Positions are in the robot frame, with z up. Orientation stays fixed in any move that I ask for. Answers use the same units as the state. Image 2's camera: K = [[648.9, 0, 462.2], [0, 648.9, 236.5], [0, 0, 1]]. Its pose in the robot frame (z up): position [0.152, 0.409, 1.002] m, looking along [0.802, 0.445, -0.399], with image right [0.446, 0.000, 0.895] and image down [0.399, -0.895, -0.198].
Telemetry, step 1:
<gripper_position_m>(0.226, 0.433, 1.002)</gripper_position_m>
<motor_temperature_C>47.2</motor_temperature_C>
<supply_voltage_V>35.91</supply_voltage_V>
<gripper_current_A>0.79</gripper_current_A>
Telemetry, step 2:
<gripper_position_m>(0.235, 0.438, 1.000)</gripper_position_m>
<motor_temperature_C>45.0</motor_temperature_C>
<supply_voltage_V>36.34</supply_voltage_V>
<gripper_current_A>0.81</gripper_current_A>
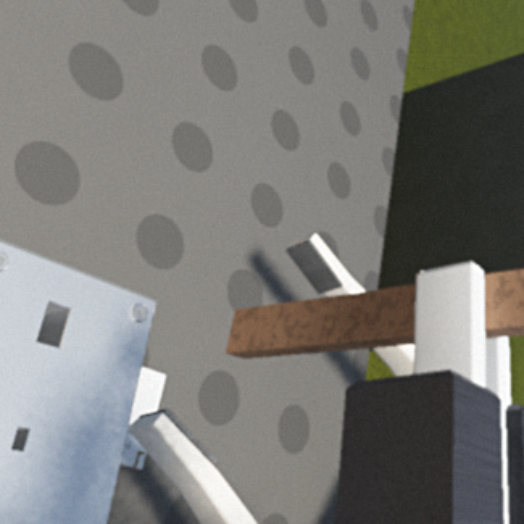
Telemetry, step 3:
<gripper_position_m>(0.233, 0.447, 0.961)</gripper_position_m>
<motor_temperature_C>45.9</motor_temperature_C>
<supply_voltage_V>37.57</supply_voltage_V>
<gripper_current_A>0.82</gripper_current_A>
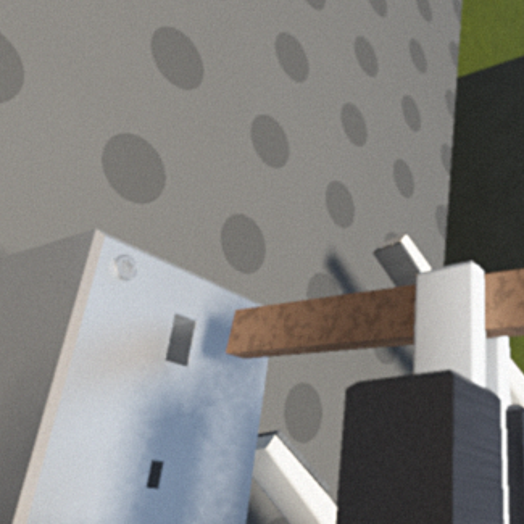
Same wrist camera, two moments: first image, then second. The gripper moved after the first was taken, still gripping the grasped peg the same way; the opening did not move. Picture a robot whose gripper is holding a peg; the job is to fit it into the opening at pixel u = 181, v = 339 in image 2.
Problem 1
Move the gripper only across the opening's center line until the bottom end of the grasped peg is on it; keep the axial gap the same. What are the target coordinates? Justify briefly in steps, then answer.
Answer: Now at (0.233, 0.447, 0.961)
Move by (-0.004, -0.001, 0.000)
x: 0.233 - 0.004 = 0.229
y: 0.447 - 0.001 = 0.446
z: 0.961 + 0.000 = 0.961
Answer: (0.229, 0.446, 0.961)
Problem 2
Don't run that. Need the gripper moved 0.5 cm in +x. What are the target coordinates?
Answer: (0.238, 0.447, 0.961)
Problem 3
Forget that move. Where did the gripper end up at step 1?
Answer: (0.226, 0.433, 1.002)
